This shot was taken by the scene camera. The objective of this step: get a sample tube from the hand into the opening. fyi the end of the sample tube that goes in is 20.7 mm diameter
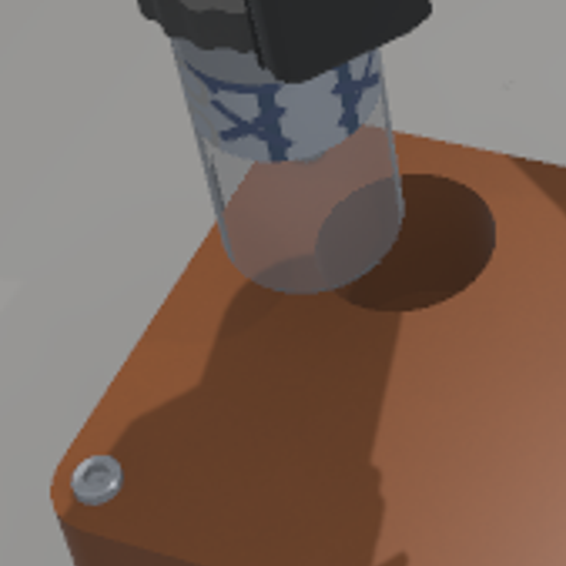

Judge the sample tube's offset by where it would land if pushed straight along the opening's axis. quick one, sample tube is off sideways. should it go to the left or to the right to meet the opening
to the right
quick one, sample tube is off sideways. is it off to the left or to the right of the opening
to the left
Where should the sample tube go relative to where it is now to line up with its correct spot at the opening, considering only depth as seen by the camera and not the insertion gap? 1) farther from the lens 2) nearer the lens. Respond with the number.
1
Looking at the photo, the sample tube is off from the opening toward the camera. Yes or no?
Yes
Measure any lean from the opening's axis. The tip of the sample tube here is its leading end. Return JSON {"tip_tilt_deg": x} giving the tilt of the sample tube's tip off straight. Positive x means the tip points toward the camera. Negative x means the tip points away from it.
{"tip_tilt_deg": -6}
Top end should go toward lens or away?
away
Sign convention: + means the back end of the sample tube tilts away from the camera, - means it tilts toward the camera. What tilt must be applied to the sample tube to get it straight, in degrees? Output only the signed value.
+6
